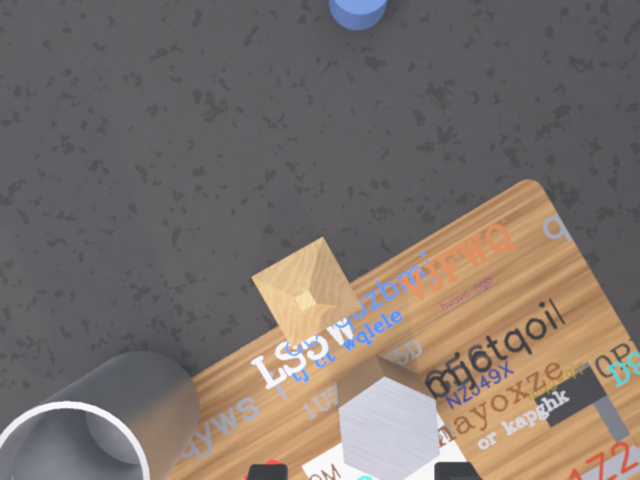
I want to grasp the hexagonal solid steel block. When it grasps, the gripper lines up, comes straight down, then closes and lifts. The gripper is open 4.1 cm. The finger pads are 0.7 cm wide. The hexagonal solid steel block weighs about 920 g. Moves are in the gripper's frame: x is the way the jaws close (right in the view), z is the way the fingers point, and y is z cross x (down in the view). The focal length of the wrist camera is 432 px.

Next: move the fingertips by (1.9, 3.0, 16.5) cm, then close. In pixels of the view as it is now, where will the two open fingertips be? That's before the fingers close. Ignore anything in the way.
(335, 378) and (397, 378)

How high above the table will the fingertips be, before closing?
0.4 cm

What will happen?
A finger hits the hexagonal solid steel block on the way in.

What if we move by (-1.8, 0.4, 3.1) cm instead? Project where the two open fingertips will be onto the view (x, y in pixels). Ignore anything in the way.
(244, 441) and (359, 439)

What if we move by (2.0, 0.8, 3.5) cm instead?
(351, 445) and (465, 443)

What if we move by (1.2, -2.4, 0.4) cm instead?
(327, 391) and (468, 389)
